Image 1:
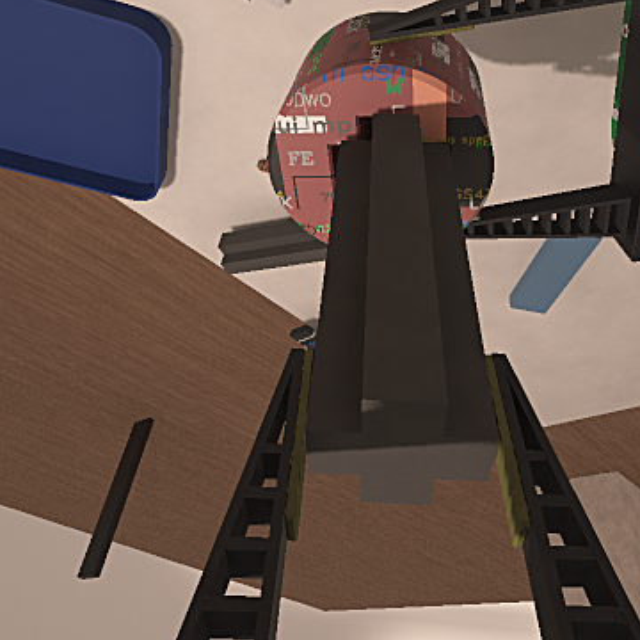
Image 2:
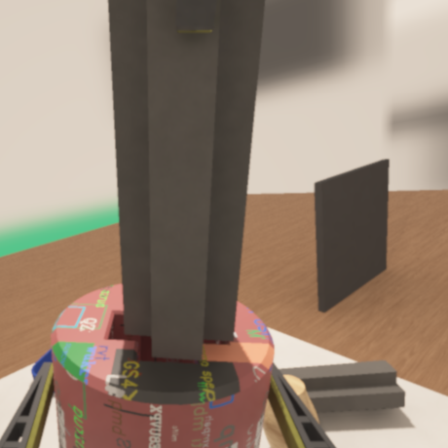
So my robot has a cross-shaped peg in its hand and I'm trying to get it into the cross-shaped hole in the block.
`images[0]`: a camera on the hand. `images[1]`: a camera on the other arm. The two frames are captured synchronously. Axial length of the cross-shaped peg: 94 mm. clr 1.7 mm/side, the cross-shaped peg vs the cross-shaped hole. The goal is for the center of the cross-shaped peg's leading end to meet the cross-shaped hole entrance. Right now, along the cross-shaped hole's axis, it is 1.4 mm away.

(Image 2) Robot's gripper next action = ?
Tilt the cross-shaped peg's back end 4 deg further from the camera, pivoting on its tip. Turn it 5 deg anticlockwise, as seen from its back end. Shift the cross-shaped peg 4.1 mm to the left. Then slide it straight in.

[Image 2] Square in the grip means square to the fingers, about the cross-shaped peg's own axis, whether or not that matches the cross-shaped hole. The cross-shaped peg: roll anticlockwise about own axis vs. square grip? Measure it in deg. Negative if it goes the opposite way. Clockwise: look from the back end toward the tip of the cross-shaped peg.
0

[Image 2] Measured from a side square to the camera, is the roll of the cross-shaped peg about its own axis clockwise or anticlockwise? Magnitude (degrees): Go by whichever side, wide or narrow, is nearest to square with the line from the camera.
1 deg clockwise

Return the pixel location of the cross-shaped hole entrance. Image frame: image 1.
[389, 169]

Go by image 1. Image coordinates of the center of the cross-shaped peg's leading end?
[393, 160]

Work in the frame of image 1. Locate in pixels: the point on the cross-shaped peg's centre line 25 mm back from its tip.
[394, 211]

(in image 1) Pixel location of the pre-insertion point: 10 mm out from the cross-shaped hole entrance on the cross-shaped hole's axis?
[387, 187]

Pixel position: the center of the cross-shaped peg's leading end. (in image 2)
[178, 325]

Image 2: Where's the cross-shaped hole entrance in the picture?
[165, 325]

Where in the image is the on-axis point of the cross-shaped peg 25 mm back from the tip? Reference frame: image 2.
[179, 252]

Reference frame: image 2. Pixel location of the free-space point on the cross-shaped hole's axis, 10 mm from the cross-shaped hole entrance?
[166, 298]

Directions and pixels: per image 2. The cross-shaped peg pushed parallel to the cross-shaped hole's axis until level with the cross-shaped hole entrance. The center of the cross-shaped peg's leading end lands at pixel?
[178, 328]

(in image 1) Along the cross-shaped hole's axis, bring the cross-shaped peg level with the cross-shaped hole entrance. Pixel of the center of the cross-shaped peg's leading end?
[393, 158]
